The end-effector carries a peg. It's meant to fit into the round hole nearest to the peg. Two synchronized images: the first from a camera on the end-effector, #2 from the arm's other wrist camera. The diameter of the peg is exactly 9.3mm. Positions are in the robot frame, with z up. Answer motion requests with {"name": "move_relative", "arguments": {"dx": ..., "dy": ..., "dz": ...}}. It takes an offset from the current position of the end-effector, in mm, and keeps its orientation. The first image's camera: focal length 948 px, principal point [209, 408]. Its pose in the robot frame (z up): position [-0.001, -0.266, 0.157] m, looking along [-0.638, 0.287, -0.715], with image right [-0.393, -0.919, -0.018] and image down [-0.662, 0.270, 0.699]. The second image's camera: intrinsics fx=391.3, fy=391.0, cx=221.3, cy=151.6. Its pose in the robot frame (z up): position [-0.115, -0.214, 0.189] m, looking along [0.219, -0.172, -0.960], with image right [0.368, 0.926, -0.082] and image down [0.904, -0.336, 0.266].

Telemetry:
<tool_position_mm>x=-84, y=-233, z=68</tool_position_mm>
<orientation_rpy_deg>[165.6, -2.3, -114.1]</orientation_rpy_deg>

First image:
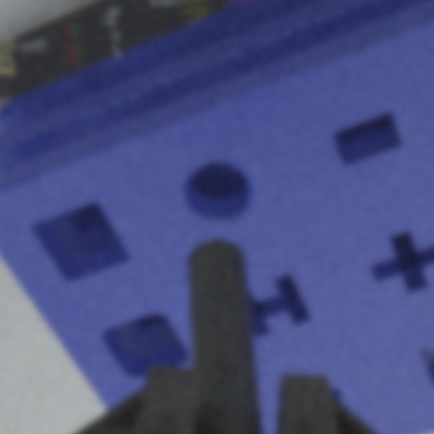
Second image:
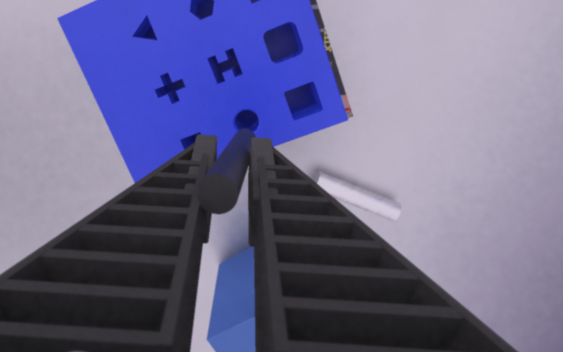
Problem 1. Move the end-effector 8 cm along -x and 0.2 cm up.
{"name": "move_relative", "arguments": {"dx": -80, "dy": 0, "dz": 2}}

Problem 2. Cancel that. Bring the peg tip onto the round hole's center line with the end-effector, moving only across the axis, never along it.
{"name": "move_relative", "arguments": {"dx": -2, "dy": 1, "dz": 0}}
